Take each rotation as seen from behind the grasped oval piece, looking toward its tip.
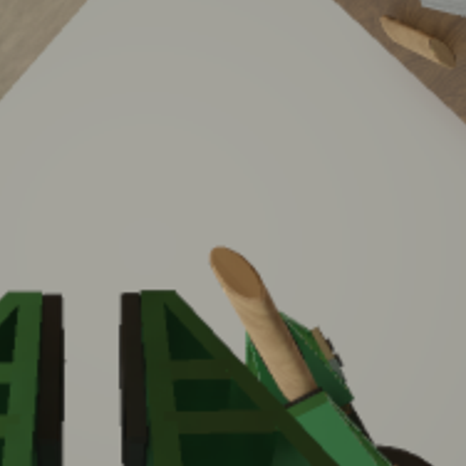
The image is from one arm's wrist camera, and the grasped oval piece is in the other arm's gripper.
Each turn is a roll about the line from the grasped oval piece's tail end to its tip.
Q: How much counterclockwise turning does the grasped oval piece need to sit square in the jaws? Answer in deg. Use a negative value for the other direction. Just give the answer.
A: 11
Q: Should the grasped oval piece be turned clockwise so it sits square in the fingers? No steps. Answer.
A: No
